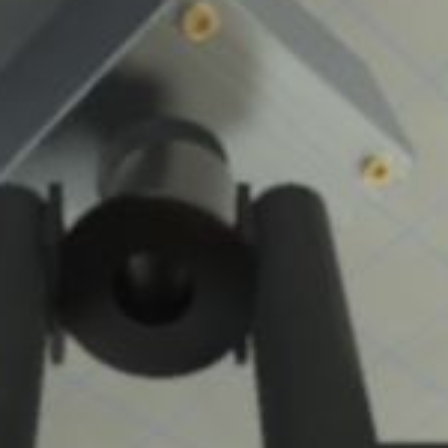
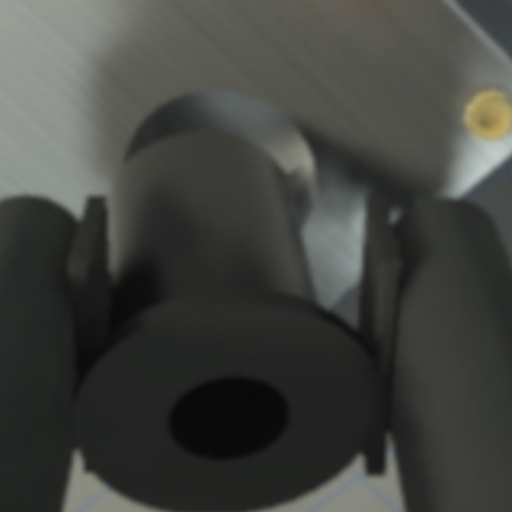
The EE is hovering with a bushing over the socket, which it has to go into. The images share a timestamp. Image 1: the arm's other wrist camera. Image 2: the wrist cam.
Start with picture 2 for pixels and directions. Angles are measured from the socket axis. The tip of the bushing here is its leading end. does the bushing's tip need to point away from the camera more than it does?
yes
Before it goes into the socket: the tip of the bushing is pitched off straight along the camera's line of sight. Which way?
Toward the lens
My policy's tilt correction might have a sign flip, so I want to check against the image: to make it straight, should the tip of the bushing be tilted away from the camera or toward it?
The tip should be tilted away from the camera.
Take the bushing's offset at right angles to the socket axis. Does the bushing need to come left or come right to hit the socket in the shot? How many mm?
Right, 1 mm
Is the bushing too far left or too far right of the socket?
left
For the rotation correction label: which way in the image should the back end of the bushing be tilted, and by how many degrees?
Left, 16°
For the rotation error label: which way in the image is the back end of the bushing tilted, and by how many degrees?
Right, 16°
